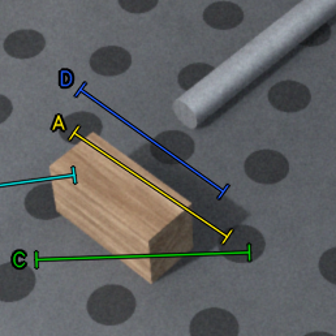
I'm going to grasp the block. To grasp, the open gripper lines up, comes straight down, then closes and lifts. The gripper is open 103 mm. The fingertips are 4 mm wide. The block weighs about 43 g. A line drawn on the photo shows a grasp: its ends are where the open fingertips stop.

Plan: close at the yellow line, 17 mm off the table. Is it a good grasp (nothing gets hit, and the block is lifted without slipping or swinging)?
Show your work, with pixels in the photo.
Open fingertips: (74, 132) and (227, 236)
Way in: clear.
Between the pads: nothing. They close 2 mm to the side of it.
Answer: No.
